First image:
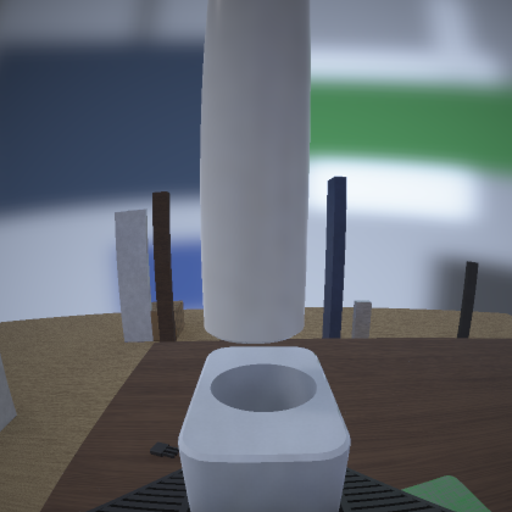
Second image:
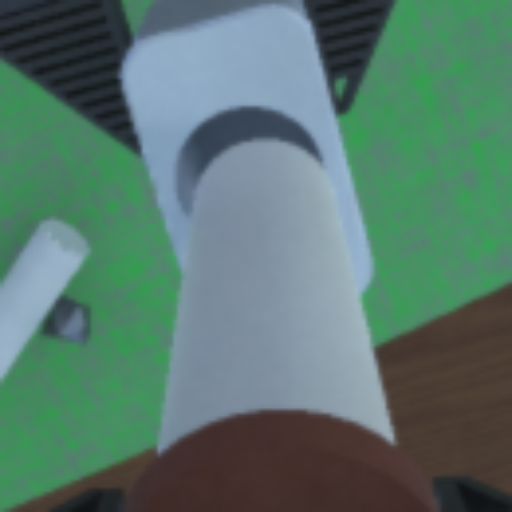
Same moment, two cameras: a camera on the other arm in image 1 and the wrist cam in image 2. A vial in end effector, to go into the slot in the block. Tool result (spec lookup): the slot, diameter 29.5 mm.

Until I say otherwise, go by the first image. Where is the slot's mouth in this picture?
(263, 384)
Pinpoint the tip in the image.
(254, 327)
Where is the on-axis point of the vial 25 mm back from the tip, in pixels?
(254, 230)
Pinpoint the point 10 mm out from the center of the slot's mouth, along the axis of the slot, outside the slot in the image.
(263, 350)
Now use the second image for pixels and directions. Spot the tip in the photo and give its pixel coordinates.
(264, 206)
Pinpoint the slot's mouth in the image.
(249, 179)
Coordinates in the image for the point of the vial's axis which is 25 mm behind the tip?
(266, 255)
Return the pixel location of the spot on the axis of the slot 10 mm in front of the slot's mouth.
(250, 196)
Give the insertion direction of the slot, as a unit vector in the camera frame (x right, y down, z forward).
[-0.07, -0.33, 0.94]
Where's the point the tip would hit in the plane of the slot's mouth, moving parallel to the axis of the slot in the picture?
(262, 177)
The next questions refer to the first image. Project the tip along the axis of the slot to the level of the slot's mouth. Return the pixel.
(254, 384)
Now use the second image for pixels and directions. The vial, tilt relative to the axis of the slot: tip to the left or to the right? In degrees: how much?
0°
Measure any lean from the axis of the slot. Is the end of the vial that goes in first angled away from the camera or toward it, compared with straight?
away
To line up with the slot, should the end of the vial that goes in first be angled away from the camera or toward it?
toward
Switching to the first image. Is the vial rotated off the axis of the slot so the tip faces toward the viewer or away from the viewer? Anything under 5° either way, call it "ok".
ok
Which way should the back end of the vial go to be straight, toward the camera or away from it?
Away from the camera, by 2°.
